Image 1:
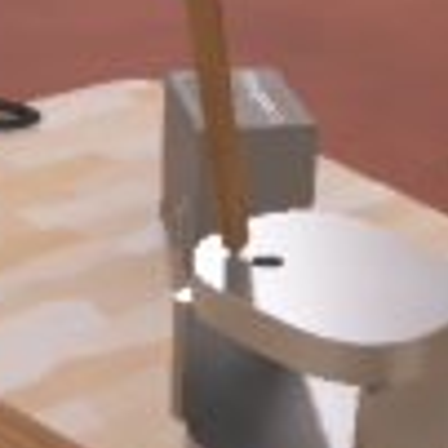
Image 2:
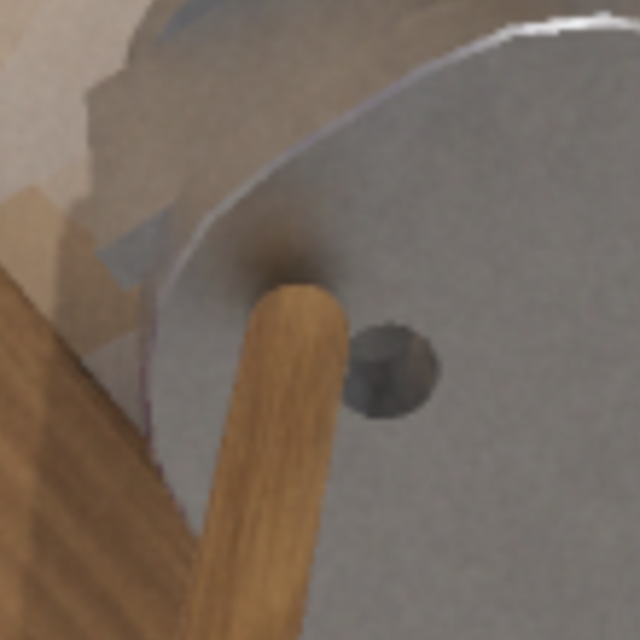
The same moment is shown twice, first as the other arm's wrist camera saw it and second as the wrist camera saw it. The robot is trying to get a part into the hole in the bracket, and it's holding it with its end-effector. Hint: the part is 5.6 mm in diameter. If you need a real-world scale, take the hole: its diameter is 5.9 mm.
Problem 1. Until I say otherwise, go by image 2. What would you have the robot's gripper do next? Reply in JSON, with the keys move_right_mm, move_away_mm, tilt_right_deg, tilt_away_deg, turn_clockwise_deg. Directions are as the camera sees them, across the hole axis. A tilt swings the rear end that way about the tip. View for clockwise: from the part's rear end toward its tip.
{"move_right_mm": 3.7, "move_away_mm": 5.1, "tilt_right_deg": 12, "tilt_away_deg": -4, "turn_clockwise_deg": 0}
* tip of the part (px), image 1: (236, 250)
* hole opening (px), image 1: (267, 261)
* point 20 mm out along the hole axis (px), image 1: (273, 157)
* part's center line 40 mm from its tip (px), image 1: (209, 52)
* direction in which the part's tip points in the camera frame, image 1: [0.17, 0.79, 0.59]
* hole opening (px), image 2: (386, 372)
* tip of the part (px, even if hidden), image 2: (303, 309)
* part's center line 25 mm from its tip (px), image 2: (250, 578)
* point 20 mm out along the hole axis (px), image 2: (430, 547)
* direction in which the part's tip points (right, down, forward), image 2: [0.14, -0.57, 0.81]
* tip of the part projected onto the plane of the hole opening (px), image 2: (302, 305)
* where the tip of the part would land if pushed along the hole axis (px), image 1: (236, 252)

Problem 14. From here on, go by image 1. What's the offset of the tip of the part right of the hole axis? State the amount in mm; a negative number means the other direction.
-5.7

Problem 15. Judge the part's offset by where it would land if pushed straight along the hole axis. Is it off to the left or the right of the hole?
left
